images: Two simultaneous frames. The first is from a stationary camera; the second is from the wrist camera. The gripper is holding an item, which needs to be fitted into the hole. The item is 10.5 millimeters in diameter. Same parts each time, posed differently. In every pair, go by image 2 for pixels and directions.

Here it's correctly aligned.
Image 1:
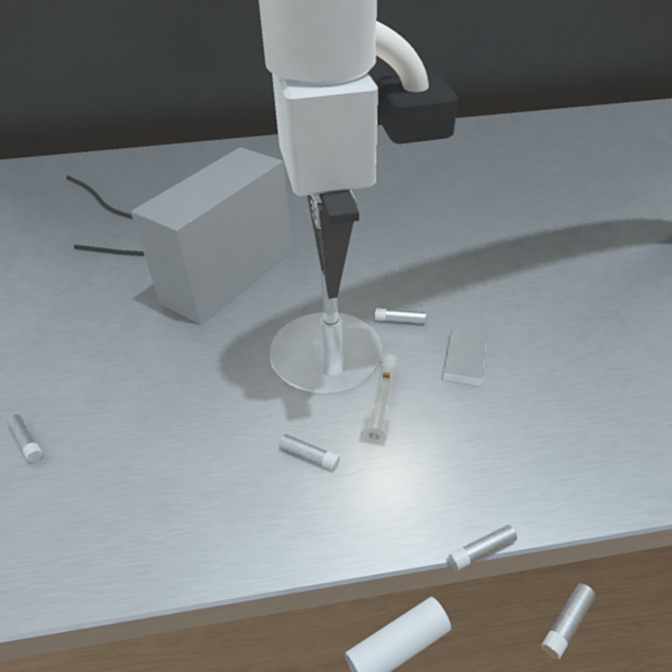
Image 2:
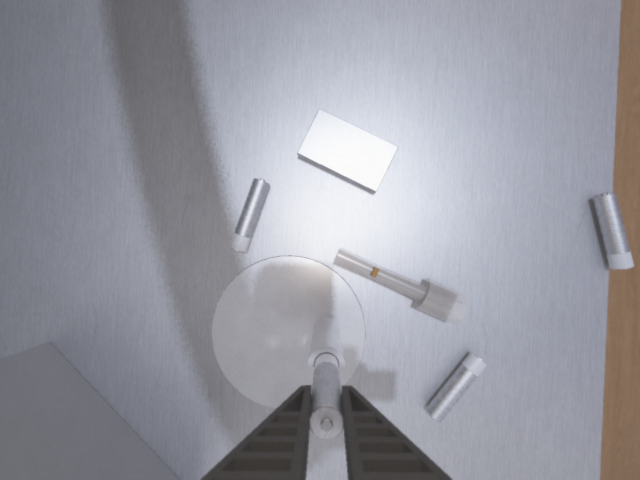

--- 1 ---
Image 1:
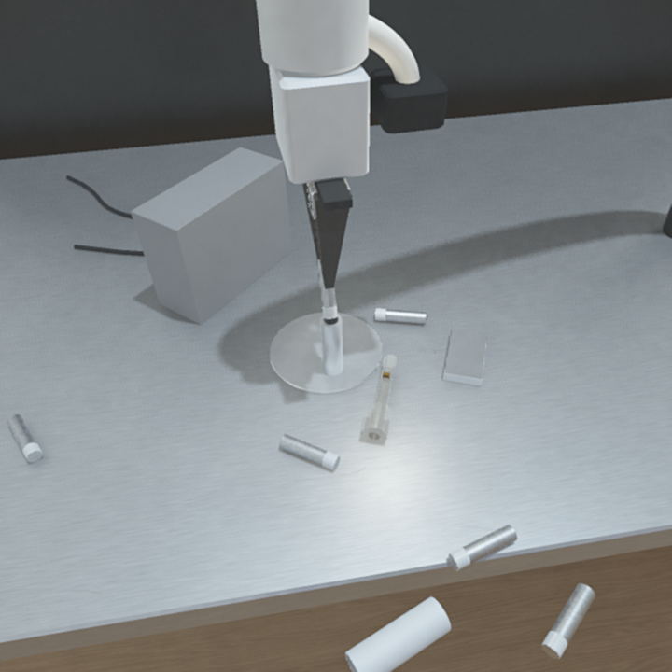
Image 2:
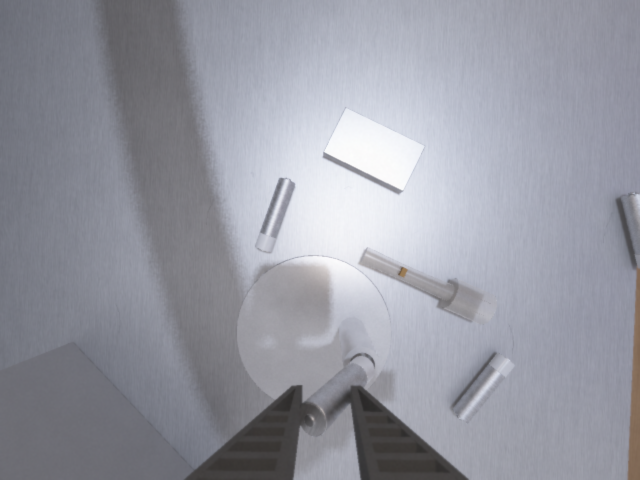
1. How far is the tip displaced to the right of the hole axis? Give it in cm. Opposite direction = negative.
0.02
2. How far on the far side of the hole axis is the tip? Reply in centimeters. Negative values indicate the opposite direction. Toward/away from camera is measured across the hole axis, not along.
0.01
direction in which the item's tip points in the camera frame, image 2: [0.48, 0.00, 0.88]
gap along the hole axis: 0.26 cm
